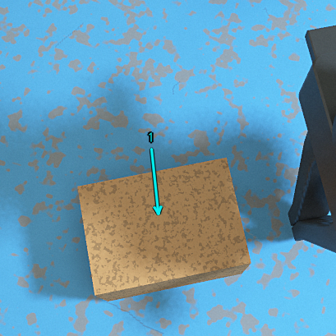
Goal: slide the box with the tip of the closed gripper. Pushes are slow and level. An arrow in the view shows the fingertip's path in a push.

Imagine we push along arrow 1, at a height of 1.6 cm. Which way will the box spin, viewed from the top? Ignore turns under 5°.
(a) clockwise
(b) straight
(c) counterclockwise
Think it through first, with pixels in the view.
The push goes from [151, 149] to [158, 213].
In the view, it goes mostly down.
The center of mass is at [164, 232].
The push's line passes through the center of mass.
Pushing down, through the center of mass, slides it with almost no turn.
Answer: b
